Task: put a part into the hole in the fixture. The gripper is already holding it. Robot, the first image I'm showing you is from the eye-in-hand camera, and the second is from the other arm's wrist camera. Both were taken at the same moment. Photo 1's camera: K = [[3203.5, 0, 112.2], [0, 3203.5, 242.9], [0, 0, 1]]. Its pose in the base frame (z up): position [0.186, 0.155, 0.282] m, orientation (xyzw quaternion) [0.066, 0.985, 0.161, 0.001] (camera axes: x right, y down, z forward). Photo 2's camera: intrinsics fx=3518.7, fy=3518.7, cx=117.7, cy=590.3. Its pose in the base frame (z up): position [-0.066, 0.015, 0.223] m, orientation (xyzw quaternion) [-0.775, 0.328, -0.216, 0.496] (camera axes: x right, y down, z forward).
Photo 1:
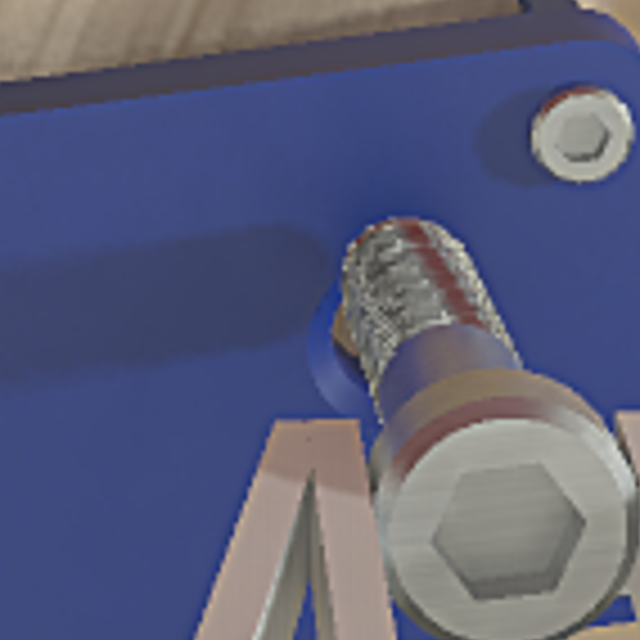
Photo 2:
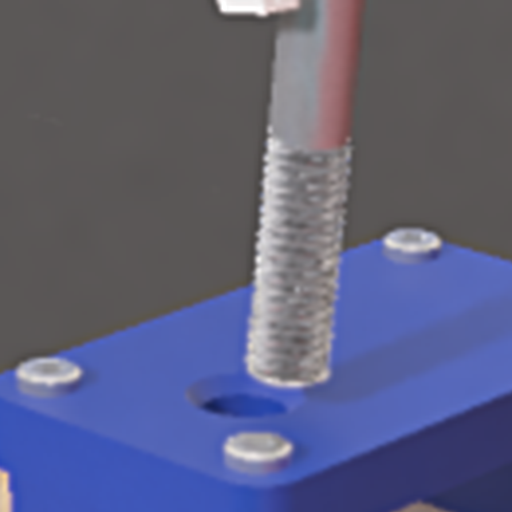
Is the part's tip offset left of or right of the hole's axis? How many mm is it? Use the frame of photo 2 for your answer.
4.0 mm right
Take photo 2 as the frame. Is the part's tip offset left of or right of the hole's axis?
right
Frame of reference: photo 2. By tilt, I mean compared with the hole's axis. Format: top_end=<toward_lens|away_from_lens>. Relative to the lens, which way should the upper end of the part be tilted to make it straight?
top_end=away_from_lens
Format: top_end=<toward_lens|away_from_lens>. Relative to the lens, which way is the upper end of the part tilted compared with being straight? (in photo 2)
top_end=toward_lens
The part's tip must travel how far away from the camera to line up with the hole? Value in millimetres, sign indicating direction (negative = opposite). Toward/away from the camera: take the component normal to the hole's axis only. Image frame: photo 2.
3.8
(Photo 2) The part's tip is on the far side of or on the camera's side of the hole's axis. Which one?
camera's side
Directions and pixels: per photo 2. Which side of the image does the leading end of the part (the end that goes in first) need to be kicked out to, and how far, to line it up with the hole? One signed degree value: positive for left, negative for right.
-3°
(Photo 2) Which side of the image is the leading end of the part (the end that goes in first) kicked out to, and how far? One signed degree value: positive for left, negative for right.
3°
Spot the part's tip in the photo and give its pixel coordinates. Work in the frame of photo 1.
(405, 279)
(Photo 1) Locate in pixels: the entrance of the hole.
(402, 343)
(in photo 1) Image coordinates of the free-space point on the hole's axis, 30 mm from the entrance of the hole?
(463, 542)
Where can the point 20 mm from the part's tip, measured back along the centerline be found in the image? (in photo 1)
(443, 372)
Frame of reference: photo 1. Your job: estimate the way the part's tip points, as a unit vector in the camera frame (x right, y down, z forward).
[-0.01, -0.24, 0.97]
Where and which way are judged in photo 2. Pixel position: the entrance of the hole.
(245, 394)
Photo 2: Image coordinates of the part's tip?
(287, 372)
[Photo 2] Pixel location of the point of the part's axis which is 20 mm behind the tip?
(306, 176)
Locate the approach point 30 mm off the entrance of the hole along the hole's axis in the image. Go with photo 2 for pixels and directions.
(252, 95)
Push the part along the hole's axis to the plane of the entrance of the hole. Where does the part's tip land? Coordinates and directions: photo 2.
(285, 410)
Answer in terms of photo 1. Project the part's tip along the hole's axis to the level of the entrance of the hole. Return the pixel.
(398, 258)
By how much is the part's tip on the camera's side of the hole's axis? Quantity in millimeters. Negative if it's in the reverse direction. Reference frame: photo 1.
5.4
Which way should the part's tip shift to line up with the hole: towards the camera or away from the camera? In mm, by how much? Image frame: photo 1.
5.4 mm away
